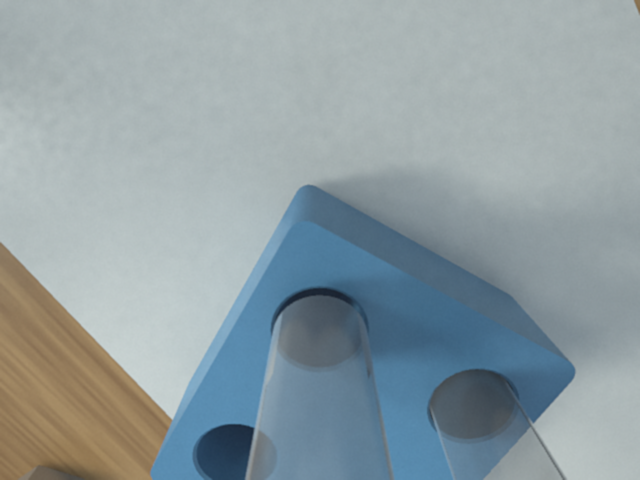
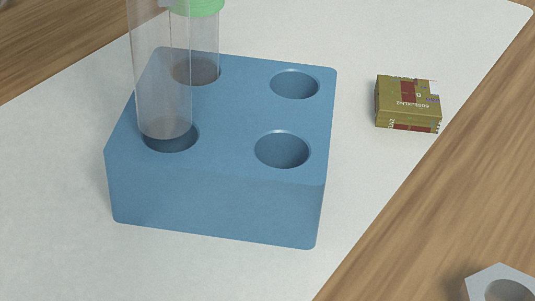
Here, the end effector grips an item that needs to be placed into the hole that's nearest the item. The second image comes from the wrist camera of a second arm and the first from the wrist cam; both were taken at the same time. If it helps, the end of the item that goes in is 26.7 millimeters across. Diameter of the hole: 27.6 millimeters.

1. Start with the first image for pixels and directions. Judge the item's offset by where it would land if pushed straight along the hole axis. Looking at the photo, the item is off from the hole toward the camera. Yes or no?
Yes
